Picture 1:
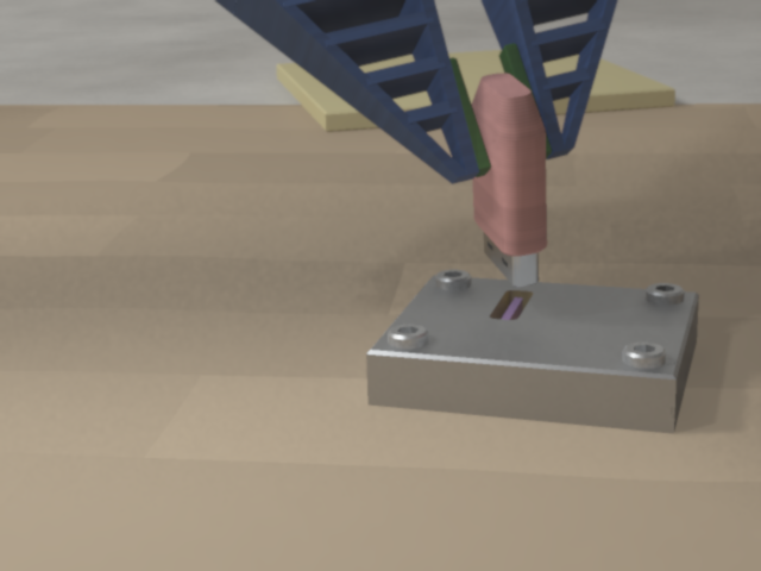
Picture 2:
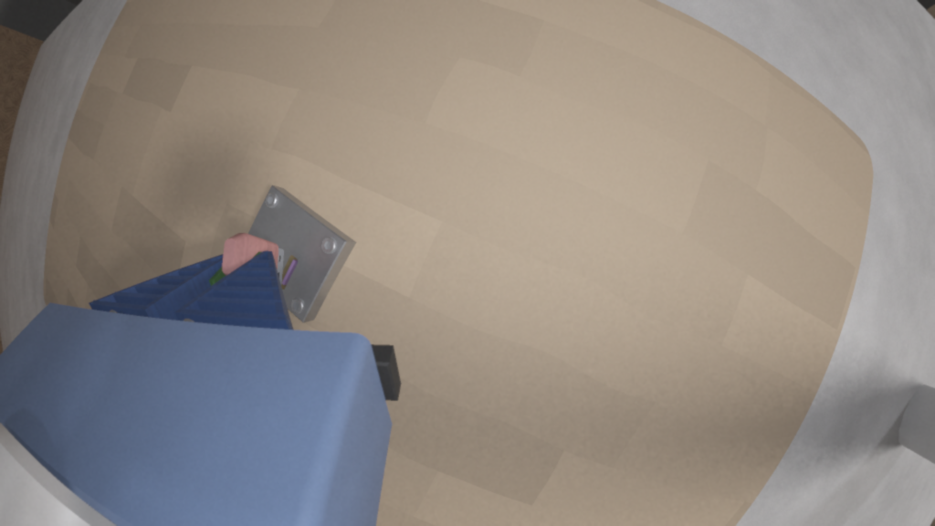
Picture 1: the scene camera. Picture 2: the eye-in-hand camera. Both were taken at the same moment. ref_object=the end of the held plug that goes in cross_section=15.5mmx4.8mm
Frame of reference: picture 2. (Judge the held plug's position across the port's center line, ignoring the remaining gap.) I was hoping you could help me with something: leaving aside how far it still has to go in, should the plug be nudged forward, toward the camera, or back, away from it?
back

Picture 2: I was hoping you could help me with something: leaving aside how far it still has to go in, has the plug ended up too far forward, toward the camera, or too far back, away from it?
forward

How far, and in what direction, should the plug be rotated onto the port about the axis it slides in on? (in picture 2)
33.2 degrees clockwise

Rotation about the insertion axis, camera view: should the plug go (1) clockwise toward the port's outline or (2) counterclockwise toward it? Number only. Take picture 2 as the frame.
1

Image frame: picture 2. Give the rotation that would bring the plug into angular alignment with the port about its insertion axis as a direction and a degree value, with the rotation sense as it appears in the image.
clockwise 33.2 deg

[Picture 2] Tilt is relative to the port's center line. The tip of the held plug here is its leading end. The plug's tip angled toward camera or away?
away

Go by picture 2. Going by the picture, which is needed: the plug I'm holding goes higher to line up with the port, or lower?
lower

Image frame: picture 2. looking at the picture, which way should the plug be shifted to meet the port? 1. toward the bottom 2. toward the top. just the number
1

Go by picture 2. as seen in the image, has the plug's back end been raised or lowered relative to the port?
it's been raised.

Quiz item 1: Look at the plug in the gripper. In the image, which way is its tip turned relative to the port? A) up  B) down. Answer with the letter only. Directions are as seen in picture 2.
B

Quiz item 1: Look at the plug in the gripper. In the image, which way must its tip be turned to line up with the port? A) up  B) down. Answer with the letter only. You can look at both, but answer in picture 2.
A
